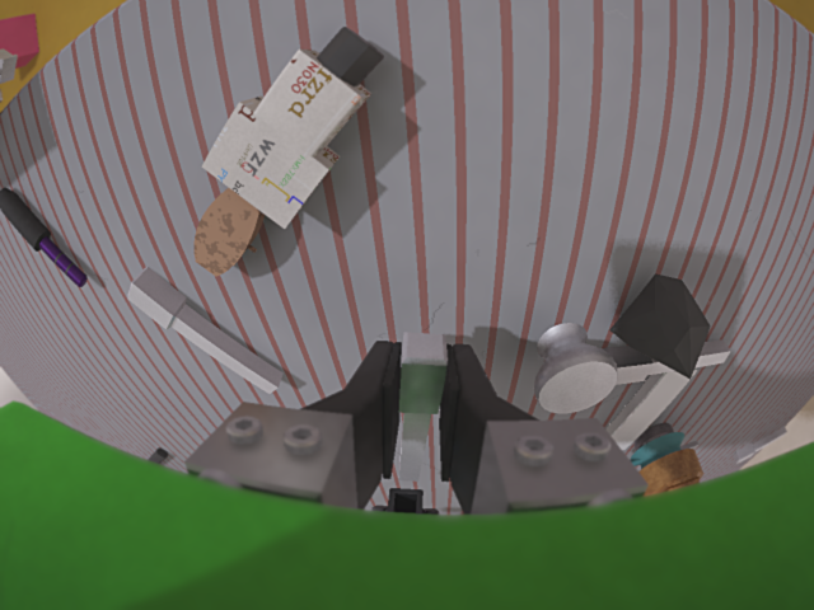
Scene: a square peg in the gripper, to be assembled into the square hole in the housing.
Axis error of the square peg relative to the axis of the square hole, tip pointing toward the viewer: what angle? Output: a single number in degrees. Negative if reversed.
-1
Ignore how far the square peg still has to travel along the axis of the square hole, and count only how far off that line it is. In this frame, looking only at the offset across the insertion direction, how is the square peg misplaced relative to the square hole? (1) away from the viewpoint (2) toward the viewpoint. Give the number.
1
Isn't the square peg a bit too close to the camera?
No
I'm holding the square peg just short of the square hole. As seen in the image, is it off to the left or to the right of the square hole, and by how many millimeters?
To the right, 1 mm
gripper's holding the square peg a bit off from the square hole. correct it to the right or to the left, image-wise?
to the left
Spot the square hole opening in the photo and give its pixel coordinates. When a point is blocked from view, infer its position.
x=405, y=503
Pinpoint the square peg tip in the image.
x=408, y=472
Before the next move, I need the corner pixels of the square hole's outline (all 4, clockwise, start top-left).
x=395, y=493, x=417, y=494, x=416, y=514, x=393, y=513
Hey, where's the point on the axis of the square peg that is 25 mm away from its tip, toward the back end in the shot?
x=413, y=440
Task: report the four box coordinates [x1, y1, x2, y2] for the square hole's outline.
[393, 493, 417, 514]
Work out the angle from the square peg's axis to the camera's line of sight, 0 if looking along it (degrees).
25°
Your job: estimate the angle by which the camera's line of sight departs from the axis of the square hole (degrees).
21°
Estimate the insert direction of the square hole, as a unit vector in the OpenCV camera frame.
[-0.01, 0.80, 0.60]
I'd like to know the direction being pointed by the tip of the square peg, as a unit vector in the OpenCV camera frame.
[-0.05, 0.79, 0.61]
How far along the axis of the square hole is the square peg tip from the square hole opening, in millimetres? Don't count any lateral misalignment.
4 mm
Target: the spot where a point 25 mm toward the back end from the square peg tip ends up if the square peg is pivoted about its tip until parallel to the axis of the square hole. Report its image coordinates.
x=410, y=439
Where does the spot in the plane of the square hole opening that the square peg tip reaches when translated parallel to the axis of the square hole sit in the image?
x=408, y=477
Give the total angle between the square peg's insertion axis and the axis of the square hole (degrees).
2°
